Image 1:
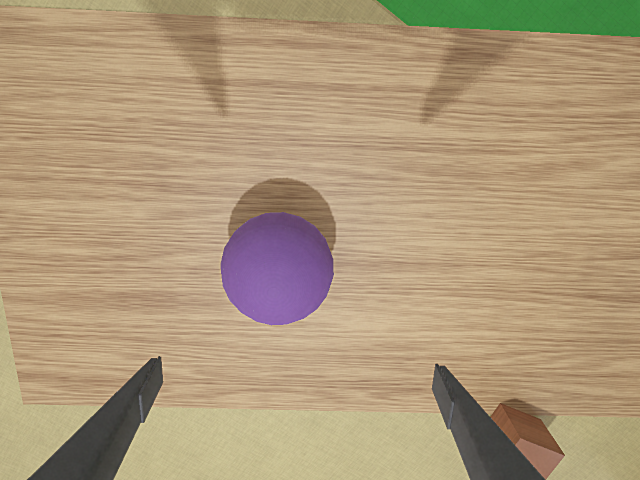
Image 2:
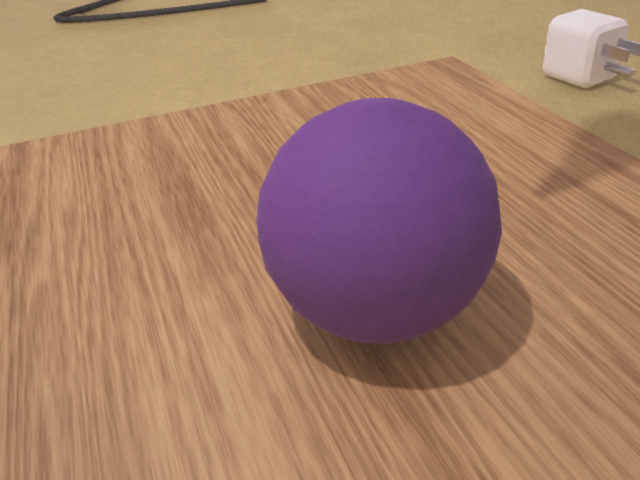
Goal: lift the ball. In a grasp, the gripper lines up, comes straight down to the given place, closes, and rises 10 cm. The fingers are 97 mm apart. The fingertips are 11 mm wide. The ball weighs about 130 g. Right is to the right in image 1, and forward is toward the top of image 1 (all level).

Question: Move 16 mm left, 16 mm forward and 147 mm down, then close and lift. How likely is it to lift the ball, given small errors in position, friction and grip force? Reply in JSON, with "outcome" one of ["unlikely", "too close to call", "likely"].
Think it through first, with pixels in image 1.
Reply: Open fingertips: [202, 211] and [354, 217]
Their height above the table: 36 mm
Way in: clear.
The fingers overlap it by 20 mm from their tips.
They only catch its edge, so the first finger pushes it aside.
Answer: {"outcome": "unlikely"}

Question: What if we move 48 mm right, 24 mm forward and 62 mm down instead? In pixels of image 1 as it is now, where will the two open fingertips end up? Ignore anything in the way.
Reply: [300, 244] and [506, 251]

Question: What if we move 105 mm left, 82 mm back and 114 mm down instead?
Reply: [62, 375] and [215, 379]

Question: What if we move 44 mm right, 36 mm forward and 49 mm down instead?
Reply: [289, 230] and [511, 237]

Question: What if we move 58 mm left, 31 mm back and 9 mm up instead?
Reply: [0, 461] and [273, 466]

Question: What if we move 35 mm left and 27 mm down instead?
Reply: [95, 331] and [333, 337]

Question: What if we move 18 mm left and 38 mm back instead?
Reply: [125, 454] and [378, 459]

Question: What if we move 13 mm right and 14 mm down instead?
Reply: [206, 347] and [457, 354]
